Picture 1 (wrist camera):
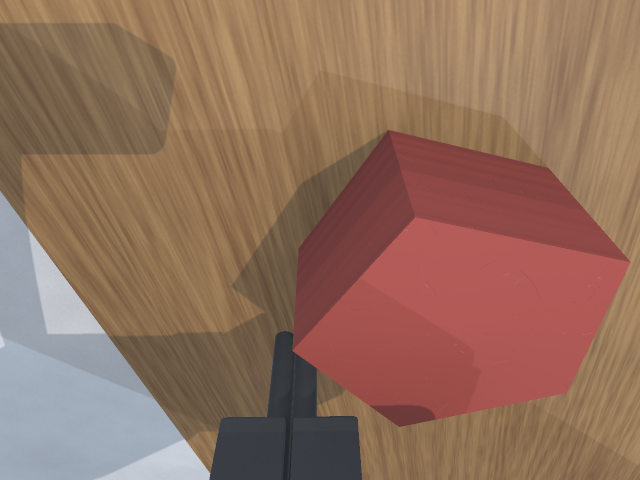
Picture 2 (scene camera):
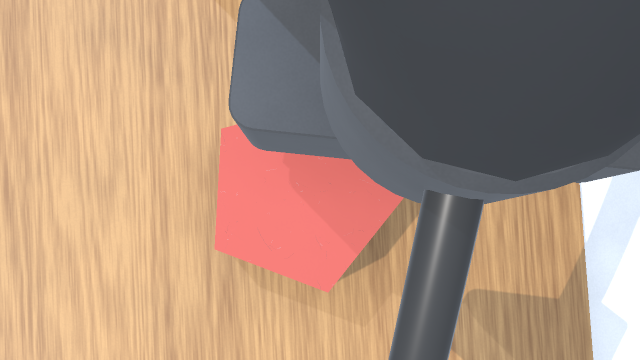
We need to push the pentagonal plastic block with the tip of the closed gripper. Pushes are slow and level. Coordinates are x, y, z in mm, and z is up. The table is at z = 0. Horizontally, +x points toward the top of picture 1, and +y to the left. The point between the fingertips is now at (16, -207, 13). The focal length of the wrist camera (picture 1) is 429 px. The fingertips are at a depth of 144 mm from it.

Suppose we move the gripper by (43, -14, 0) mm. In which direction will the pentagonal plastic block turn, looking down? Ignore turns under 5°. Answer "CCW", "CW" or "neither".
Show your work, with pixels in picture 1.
The push goes from (296, 342) to (341, 242).
In picture 1, it goes mostly up.
The center of mass is at (438, 285). Projected to the push's height, it's at (433, 268).
The push's line passes left of the center of mass.
Pushing up, left of the center of mass, turns it clockwise.
Answer: CW

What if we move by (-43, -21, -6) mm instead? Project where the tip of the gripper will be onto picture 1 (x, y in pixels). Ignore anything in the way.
(351, 399)

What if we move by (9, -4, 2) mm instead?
(307, 327)

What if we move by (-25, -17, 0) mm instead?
(345, 384)

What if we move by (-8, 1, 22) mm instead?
(290, 416)
